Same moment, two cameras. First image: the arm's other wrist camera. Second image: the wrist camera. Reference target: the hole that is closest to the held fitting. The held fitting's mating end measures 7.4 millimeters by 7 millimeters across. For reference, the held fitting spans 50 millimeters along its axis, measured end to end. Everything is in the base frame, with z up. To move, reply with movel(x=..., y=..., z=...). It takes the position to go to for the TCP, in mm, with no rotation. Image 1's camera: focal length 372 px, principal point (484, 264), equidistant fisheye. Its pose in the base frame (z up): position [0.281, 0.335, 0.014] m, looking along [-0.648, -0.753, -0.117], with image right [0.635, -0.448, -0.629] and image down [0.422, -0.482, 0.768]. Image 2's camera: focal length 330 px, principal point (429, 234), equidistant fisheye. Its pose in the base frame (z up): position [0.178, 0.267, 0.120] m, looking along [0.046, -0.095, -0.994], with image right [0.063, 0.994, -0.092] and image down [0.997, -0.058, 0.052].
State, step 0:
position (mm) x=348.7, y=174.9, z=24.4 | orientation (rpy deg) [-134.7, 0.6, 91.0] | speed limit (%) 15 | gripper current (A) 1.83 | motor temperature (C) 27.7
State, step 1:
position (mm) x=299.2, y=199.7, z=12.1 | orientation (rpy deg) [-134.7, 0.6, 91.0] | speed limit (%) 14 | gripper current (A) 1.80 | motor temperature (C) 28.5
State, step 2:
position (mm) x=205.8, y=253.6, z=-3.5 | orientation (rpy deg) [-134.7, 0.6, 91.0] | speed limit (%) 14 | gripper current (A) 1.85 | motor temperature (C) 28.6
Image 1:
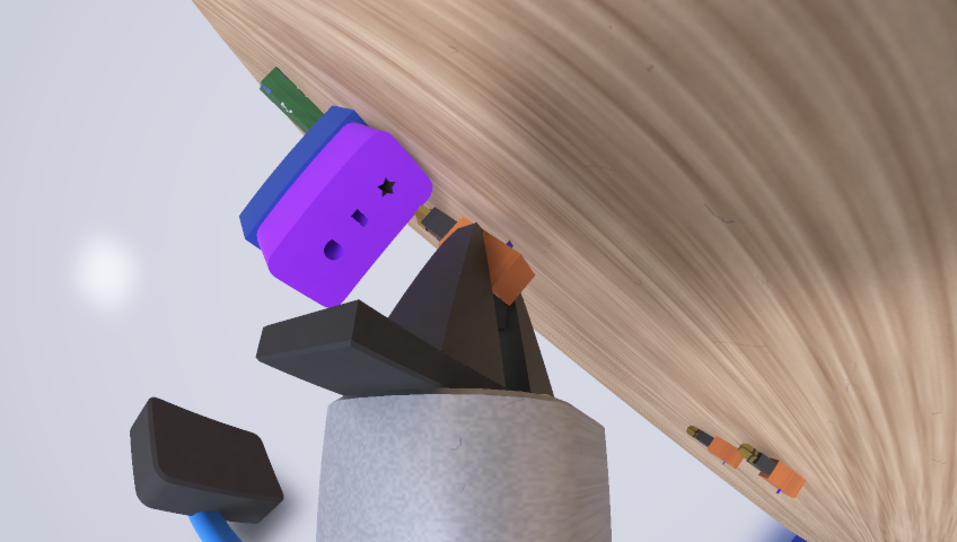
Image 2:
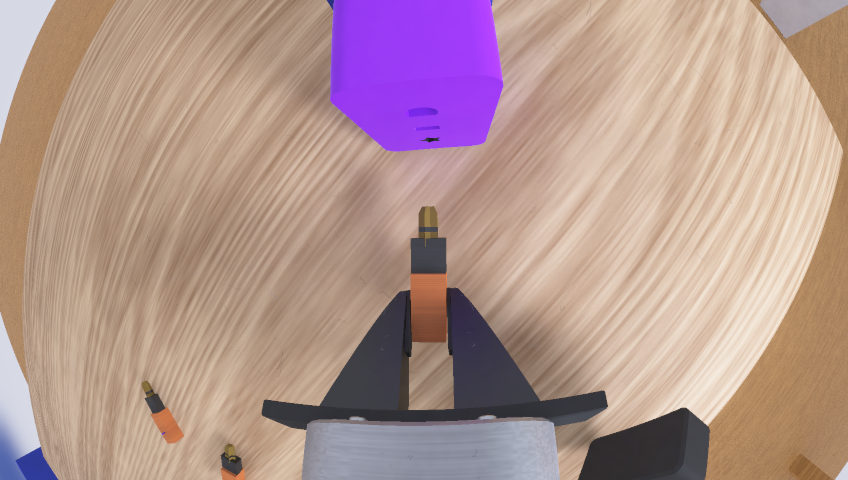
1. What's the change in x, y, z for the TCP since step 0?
x=-142.9, y=78.7, z=-27.9
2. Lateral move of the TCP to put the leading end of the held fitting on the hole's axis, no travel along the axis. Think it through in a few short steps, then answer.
Now at x=205.8, y=253.6, z=-3.5
Move by x=0.0, y=2.5, z=-1.0
x: 205.8 + 0.0 = 205.8
y: 253.6 + 2.5 = 256.1
z: -3.5 - 1.0 = -4.5
So: movel(x=205.8, y=256.1, z=-4.5)
